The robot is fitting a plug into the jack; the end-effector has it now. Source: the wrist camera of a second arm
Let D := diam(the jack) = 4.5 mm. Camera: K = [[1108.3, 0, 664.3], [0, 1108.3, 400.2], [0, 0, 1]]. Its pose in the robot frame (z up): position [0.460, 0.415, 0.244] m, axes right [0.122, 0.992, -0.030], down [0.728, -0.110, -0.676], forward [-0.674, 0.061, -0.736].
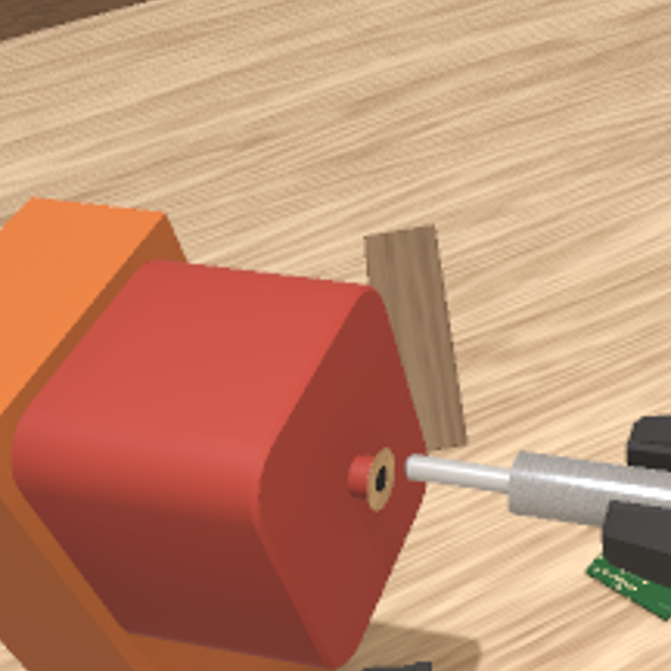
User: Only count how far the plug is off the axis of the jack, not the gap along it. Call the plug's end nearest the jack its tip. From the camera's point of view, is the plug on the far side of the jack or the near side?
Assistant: The near side
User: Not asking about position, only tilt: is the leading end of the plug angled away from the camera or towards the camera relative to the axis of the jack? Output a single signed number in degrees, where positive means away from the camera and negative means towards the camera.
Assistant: 0.0
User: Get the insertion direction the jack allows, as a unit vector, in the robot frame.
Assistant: [-0.32, -0.95, 0.00]
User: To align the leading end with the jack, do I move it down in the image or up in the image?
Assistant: down
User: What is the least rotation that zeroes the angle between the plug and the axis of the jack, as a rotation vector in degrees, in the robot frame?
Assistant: [0, 0, 0]
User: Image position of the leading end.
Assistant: [408, 466]
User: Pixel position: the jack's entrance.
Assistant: [381, 479]
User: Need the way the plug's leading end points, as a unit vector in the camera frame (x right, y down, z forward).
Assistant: [-0.98, -0.13, 0.16]
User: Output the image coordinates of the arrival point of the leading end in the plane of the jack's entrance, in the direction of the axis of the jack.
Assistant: [368, 460]
